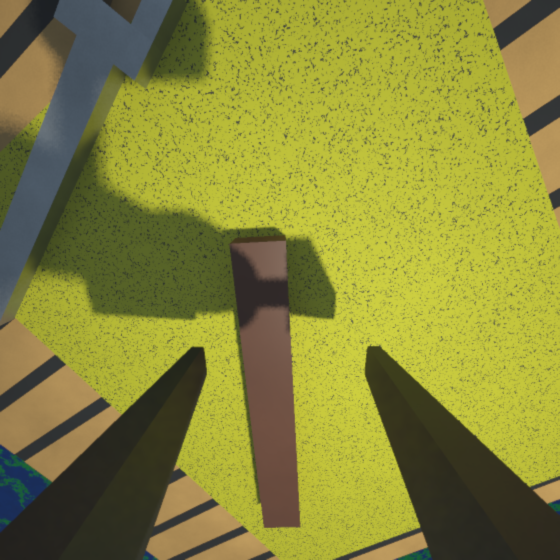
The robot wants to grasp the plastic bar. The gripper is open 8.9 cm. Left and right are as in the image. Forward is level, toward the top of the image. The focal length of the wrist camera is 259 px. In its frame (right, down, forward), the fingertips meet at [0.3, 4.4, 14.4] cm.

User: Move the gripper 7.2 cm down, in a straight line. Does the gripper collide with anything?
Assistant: Yes.
